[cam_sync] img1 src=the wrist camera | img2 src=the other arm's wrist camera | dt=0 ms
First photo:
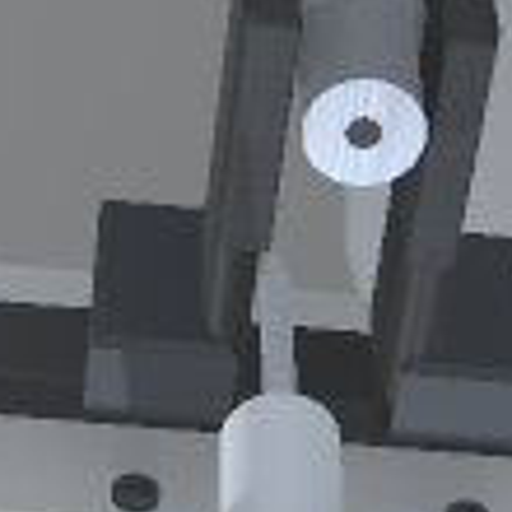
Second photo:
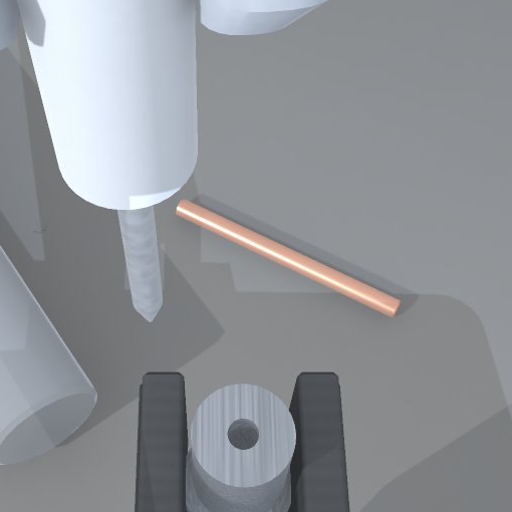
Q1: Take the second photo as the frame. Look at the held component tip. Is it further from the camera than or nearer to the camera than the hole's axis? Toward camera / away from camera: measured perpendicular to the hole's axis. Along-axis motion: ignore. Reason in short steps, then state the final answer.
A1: The second photo: tip at [150, 320], hole at [243, 434]
The first photo: tip at [275, 255], hole at [363, 133]
Let g be the gap along the axis, d the offset away from the second photo's camera, and s the offset to the right in the second photo
s ≈ -8.7 mm
In the second photo it looks 8.4 mm out along the axis: 0.3 g + 0.94 d + 0.14 s = 8.4
In the first photo it looks 9.3 mm out along the axis: 0.53 g - 0.83 d + 0.17 s = 9.3
Solving: g = 24.2 mm, d = 2.5 mm
Answer: further
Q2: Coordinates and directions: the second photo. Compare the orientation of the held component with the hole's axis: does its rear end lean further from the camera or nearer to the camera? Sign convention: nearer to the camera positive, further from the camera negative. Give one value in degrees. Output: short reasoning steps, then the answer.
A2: If it were straight, the held component would be seen about 24° from end-on
It's seen about 26° from end-on
Its rear end leans 26 - 24 = 2° further from the camera, so its tip points nearer to the camera
Answer: -2
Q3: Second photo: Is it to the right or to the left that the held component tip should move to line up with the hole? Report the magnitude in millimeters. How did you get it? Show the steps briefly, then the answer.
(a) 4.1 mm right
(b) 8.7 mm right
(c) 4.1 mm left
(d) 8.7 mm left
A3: Tip at [150, 320], hole at [243, 434]
Gap along the axis ≈ 24.4 mm
Pushed straight in, it lands at [162, 412]
Its miss has a component of 80.5 px to the left
Scale that way ≈ 9.22 px/mm
Offset = 80.5 / 9.22 = 8.7 mm
Answer: b
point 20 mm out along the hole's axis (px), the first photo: [374, 258]
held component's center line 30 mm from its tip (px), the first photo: [281, 486]
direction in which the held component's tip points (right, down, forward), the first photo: [0.00, -0.61, 0.79]
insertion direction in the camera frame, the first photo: [0.00, -0.62, 0.78]
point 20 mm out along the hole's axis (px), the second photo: [251, 365]
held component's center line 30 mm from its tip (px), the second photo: [120, 94]
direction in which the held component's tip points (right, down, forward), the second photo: [0.00, 0.52, 0.85]
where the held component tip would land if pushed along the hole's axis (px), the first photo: [271, 101]
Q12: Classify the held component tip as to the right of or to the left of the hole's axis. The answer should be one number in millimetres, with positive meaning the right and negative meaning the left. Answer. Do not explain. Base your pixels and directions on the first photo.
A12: -8.2
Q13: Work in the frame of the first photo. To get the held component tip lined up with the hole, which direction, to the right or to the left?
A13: right
